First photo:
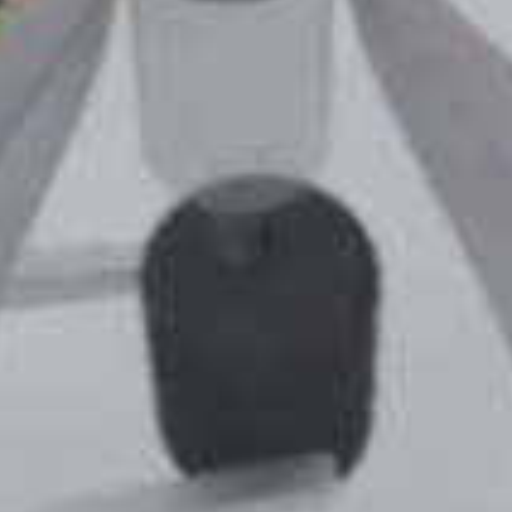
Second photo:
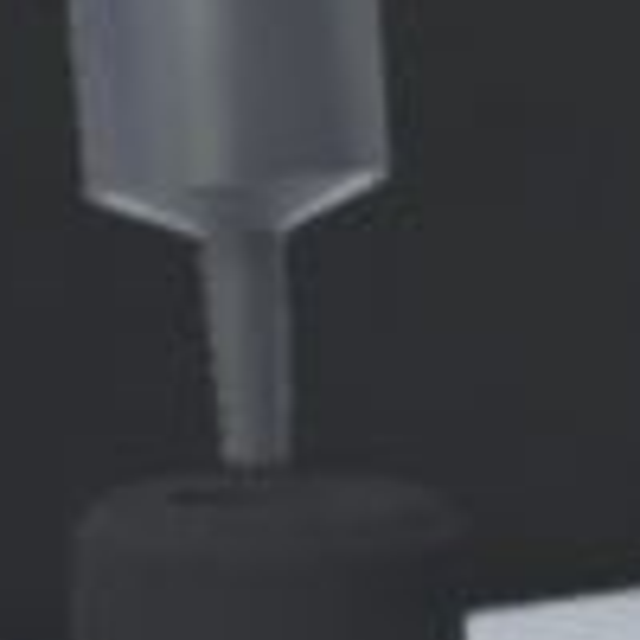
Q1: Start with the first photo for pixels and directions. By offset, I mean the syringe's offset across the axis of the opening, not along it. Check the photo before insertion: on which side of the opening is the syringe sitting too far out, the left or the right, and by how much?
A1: The left, 0.8 mm
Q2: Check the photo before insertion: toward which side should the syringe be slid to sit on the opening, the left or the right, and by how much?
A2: The right, 0.8 mm
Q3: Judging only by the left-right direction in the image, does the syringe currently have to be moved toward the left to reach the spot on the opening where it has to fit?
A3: No
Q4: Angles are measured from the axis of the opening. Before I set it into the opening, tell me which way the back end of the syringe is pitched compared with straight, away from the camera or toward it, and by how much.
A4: Away from the camera by 5°
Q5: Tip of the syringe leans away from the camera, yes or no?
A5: No
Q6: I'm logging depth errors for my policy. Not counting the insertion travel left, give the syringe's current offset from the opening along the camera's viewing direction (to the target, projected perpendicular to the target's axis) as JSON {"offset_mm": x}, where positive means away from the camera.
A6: {"offset_mm": -3.6}
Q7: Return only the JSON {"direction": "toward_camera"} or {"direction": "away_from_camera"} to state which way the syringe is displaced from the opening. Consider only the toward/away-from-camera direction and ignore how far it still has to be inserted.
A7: {"direction": "toward_camera"}
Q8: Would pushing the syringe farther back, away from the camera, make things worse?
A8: No
